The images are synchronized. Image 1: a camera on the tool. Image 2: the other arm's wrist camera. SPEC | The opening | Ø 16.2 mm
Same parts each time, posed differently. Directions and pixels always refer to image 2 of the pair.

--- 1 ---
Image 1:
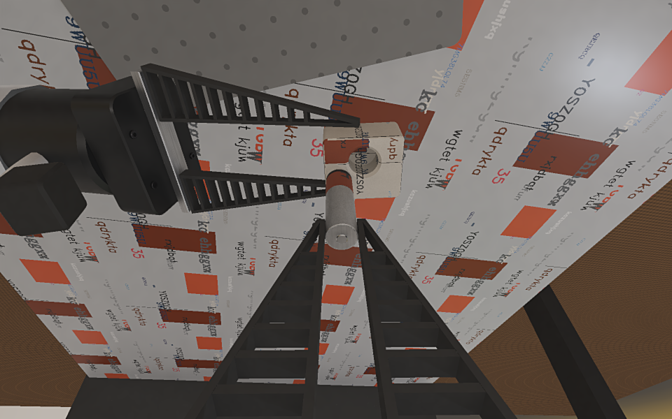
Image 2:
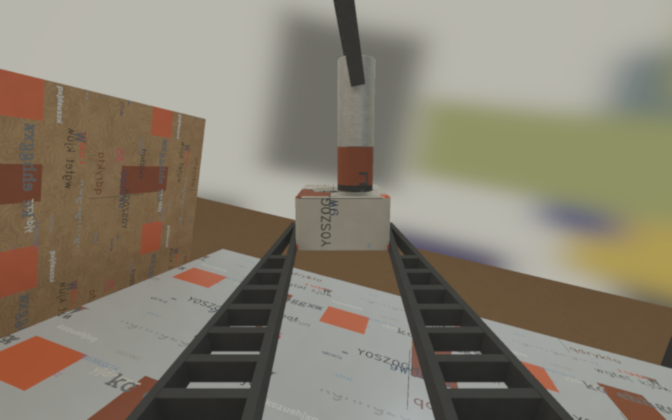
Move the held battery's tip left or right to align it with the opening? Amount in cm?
1.00 cm left
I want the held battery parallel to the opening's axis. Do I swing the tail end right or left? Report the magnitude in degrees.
0 degrees

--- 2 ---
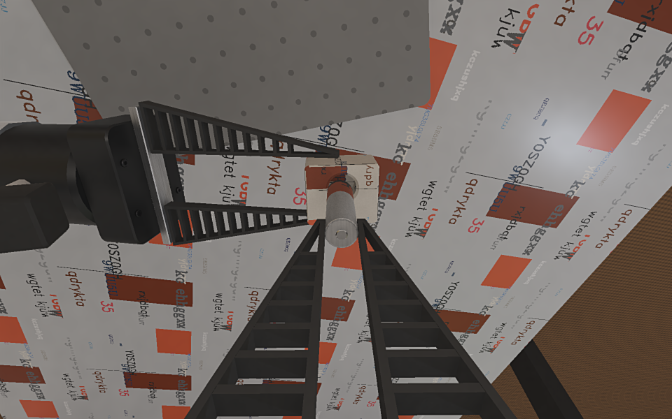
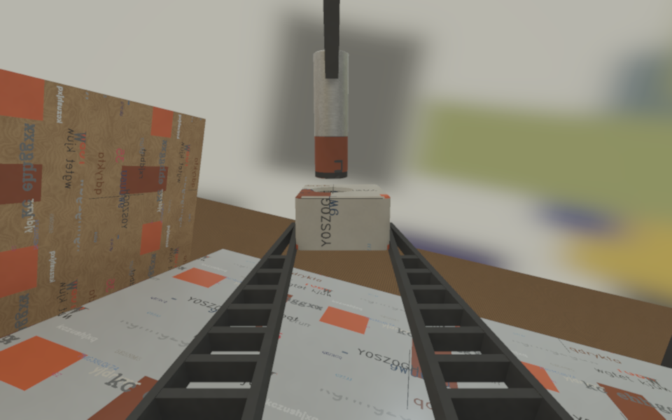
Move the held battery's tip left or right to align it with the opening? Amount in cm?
0.01 cm right
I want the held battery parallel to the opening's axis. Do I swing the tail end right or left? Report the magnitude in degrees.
0 degrees

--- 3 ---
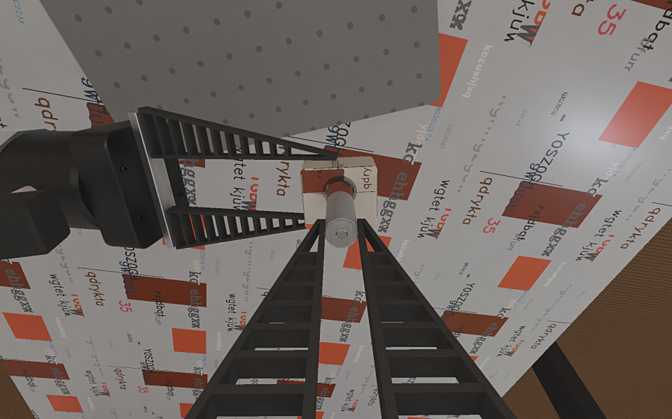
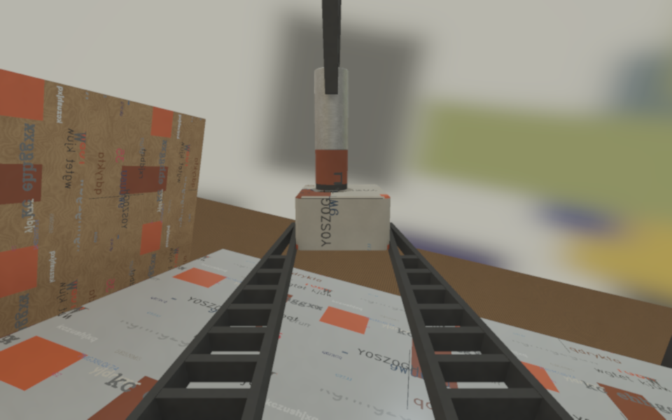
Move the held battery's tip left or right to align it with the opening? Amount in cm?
0.00 cm
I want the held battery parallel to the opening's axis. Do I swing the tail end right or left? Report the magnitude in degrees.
0 degrees

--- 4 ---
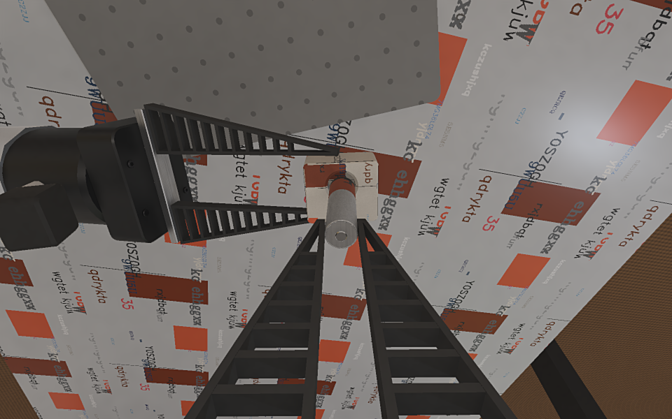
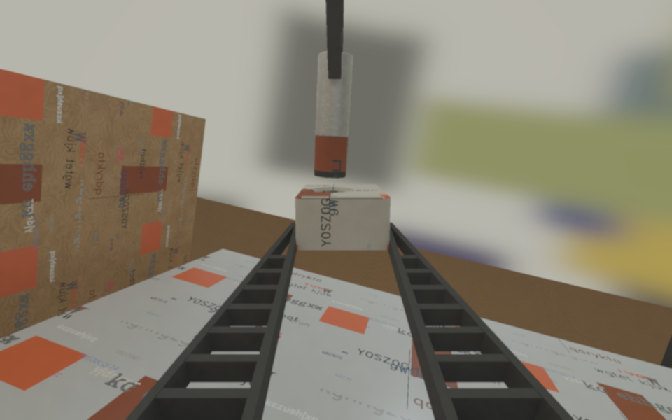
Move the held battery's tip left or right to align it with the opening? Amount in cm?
0.08 cm right
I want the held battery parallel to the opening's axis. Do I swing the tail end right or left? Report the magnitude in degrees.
3 degrees left
